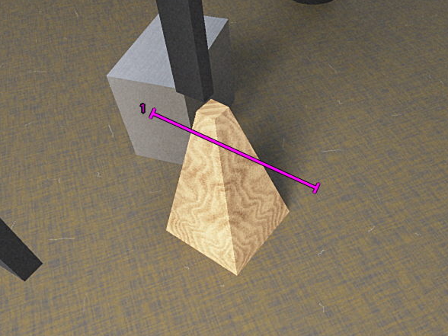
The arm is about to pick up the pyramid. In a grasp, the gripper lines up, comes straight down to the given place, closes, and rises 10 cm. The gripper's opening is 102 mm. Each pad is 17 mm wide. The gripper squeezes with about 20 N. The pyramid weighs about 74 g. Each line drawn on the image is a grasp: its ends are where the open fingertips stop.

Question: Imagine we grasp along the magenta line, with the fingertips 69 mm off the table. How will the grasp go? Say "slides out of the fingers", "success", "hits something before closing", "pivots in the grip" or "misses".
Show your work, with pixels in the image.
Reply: Open fingertips: [152, 113] and [316, 188]
Way in: clear.
The fingers overlap it by 22 mm from their tips.
Width at the pads: 21 mm
Once gripped, the pads press on it about 15° from head-on.
Weight: about 74 g
Center of mass: [224, 194], 0 mm horizontally from the middle of where it's gripped
The pads can hold that.
Answer: success
